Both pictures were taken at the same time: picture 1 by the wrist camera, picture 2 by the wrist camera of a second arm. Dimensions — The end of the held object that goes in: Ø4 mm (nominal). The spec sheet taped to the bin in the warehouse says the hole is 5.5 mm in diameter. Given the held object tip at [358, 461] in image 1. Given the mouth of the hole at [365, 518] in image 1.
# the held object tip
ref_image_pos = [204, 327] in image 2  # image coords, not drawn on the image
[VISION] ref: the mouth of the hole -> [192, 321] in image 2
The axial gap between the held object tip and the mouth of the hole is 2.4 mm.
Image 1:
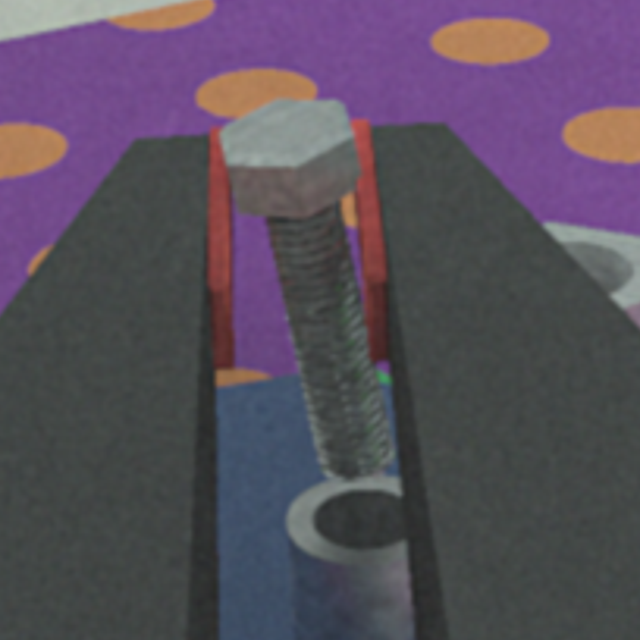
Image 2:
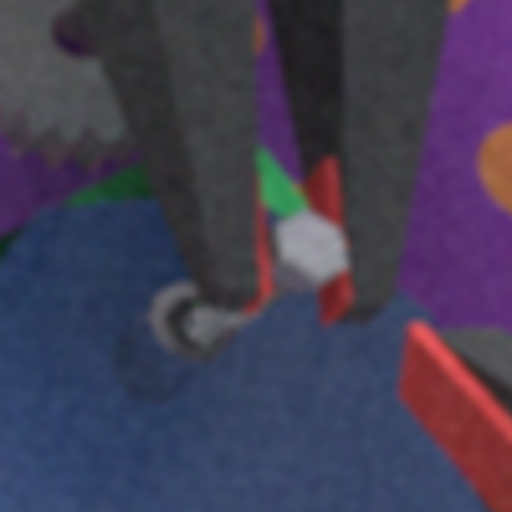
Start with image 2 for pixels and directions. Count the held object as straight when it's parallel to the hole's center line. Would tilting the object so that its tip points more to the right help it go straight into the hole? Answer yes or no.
yes
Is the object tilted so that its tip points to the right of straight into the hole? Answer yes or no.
no
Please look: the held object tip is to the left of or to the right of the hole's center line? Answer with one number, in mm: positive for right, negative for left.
0.0
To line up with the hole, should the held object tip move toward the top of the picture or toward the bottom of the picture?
up
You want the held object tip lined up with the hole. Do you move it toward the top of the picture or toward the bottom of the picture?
up
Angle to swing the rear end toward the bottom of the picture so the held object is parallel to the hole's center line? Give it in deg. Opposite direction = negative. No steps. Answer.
1.1
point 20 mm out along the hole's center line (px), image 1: [349, 163]
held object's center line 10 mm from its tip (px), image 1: [321, 295]
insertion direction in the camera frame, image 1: [0.06, 0.94, 0.34]
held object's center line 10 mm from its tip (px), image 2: [258, 286]
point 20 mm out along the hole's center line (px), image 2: [271, 239]
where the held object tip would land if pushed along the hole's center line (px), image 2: [195, 336]
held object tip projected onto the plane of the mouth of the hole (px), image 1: [359, 501]
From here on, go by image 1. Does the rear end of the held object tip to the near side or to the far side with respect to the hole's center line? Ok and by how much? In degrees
2.3 degrees to the near side
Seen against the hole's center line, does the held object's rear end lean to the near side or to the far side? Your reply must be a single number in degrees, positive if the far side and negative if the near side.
-2.3
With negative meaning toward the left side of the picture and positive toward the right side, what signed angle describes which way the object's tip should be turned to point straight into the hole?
-8.3°
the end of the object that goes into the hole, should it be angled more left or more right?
left
